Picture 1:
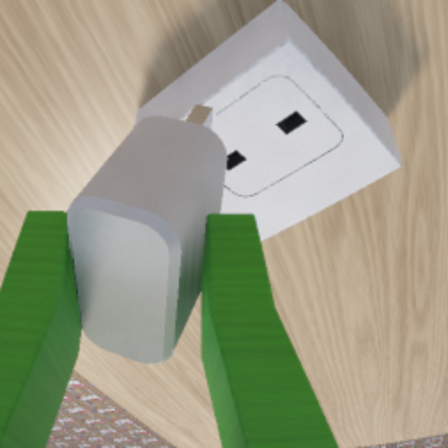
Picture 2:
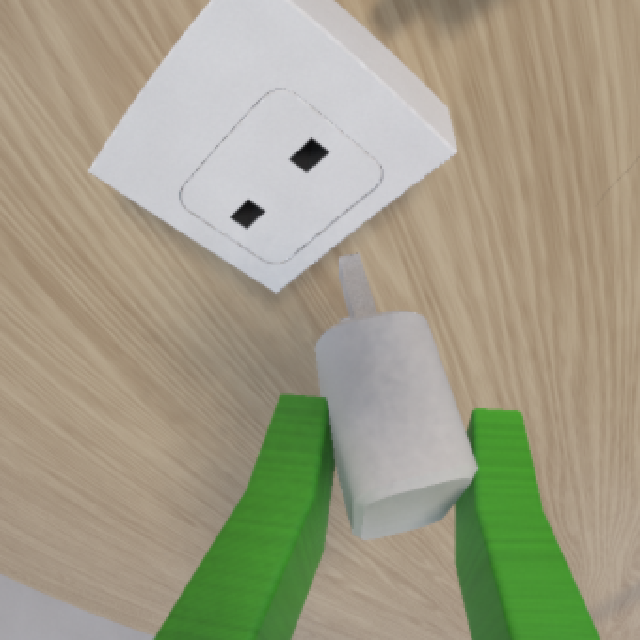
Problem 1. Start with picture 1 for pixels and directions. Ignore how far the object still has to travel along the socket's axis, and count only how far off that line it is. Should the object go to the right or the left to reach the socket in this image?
The right
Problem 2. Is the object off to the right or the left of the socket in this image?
The left
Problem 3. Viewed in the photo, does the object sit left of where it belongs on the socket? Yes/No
Yes
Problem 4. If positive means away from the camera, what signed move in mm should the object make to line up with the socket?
+14 mm
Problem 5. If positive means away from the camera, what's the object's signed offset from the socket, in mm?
-14 mm
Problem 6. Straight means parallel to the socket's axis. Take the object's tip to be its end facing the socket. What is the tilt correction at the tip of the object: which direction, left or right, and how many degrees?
Left, 14°
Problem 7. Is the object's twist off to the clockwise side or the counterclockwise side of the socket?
counterclockwise
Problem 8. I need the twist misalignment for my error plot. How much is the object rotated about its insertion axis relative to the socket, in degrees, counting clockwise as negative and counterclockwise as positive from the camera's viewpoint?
44°
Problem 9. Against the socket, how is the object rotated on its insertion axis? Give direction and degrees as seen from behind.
Anticlockwise 44°
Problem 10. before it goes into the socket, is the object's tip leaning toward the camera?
no
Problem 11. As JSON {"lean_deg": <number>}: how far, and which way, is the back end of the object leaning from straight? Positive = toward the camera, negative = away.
{"lean_deg": 12}
